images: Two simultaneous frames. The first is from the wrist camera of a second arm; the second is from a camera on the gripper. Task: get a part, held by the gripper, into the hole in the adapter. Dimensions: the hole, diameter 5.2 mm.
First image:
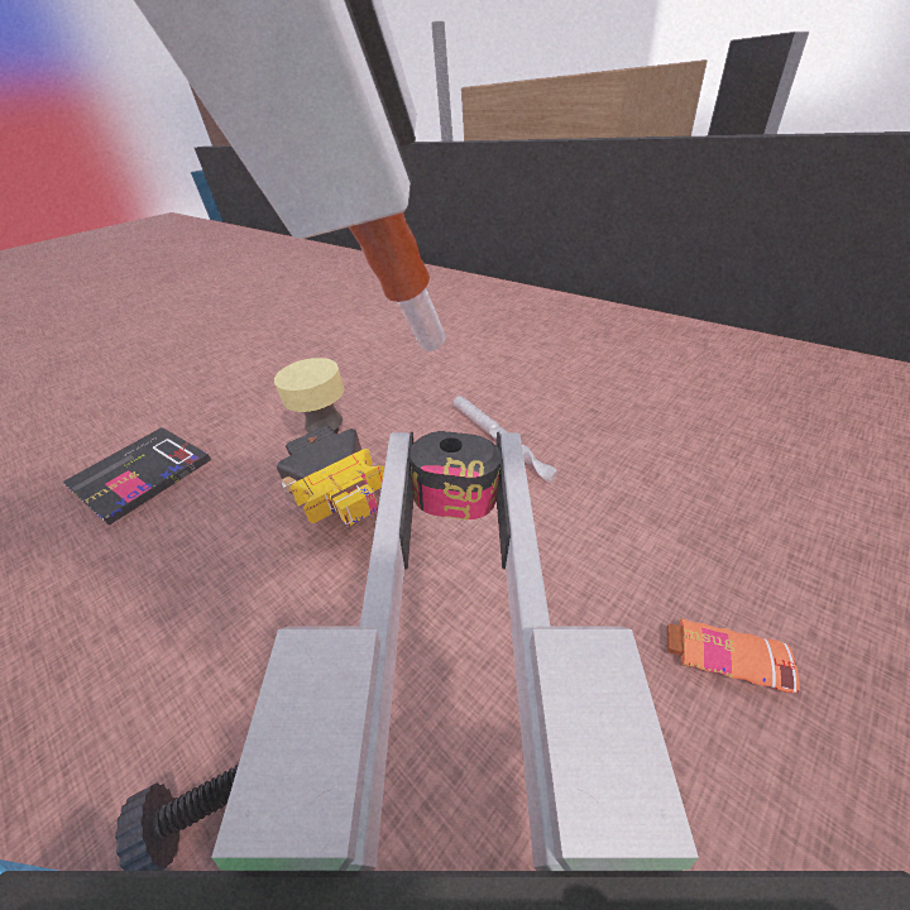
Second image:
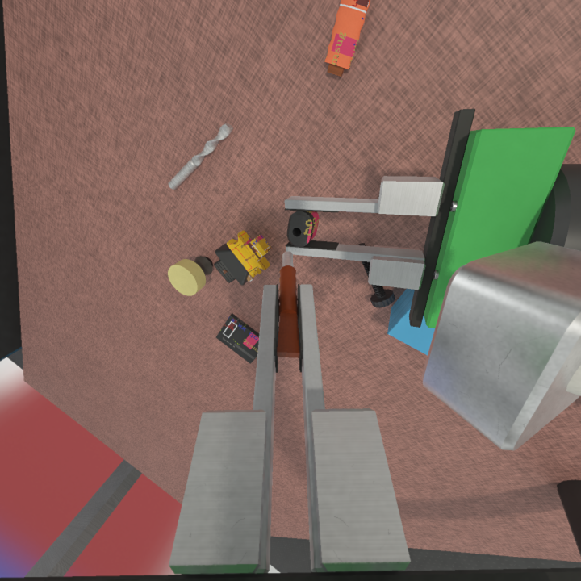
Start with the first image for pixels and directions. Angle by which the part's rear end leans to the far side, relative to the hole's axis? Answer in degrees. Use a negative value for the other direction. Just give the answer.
-20

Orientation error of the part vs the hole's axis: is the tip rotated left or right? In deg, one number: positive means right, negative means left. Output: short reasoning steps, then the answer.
Tip at (432, 340)
20 mm back along its center line: (386, 239)
If it were straight, that would be at (429, 210)
The difference has a component of 41.4 px left
At about 7.32 px/mm, that's 41.4 / 7.32 = 5.7 mm
Its rear end leans asin(5.7 / 20) = 17° that way, so its tip points right
So: 17

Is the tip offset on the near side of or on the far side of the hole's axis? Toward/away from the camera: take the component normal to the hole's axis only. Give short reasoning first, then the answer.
The first image: tip at (432, 340), hole at (451, 445)
The second image: tip at (287, 255), hole at (296, 232)
Let g be the gap along the axis, d the offset away from the first image's camera, and s the offset to the right in the first image
s ≈ -3.3 mm
In the first image it looks 18.0 mm out along the axis: 0.76 g + 0.65 d + 0.01 s = 18.0
In the second image it looks 5.8 mm across the axis (down is positive): -0.62 d - 0.78 s = 5.8
Solving: g = 28.2 mm, d = -5.2 mm
So: Near side
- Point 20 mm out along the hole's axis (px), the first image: (451, 367)
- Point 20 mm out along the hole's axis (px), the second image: (283, 242)
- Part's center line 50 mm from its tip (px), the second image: (288, 341)
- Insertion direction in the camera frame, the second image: [0.35, -0.44, 0.83]
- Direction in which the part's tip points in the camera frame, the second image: [-0.01, -0.69, 0.73]
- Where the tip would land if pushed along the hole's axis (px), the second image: (305, 238)
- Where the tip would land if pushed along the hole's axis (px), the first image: (436, 460)

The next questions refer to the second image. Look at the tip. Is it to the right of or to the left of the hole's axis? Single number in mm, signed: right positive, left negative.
5.3

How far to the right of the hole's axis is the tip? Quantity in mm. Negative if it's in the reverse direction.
5.3

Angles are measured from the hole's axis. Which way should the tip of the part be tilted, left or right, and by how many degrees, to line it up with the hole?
Right, 20 degrees

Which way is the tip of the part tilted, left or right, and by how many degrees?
Left, 20 degrees
